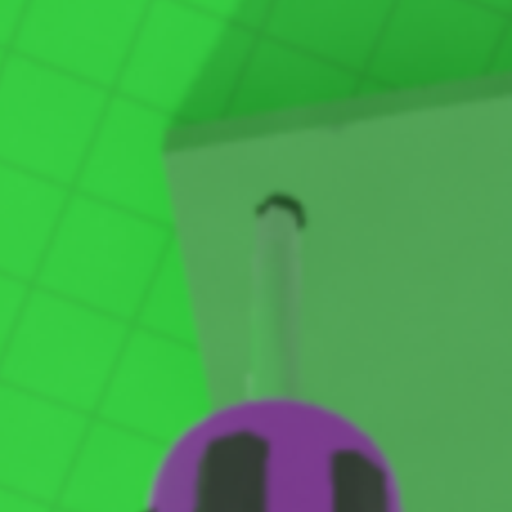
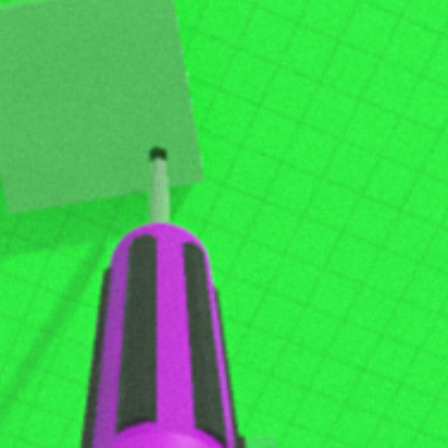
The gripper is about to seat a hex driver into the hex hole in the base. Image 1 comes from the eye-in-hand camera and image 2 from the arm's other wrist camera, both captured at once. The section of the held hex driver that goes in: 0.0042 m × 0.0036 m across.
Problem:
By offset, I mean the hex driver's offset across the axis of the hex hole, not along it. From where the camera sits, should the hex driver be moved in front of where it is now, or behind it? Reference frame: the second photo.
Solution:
in front
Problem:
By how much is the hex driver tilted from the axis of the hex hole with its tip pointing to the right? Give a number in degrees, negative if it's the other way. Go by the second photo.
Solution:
0
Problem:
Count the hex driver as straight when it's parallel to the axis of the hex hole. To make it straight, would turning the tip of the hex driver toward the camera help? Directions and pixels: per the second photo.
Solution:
Yes
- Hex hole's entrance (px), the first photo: [281, 217]
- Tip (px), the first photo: [277, 224]
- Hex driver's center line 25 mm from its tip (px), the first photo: [276, 321]
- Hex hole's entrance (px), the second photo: [157, 156]
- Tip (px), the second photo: [158, 166]
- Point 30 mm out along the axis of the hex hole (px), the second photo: [156, 200]
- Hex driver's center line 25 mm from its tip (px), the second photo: [159, 201]
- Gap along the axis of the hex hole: 5.1 mm
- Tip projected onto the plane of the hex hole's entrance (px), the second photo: [158, 159]
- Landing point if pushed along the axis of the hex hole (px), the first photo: [276, 208]
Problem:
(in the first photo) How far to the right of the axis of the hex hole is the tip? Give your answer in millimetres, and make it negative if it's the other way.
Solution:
-0.4
